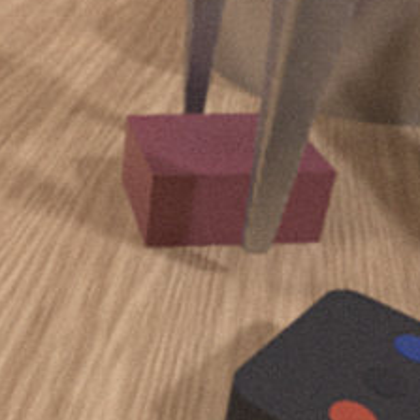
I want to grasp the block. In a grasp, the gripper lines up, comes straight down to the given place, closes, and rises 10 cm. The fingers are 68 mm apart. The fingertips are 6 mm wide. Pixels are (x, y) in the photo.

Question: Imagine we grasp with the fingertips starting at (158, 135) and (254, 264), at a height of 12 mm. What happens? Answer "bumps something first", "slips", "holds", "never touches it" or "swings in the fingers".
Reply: holds
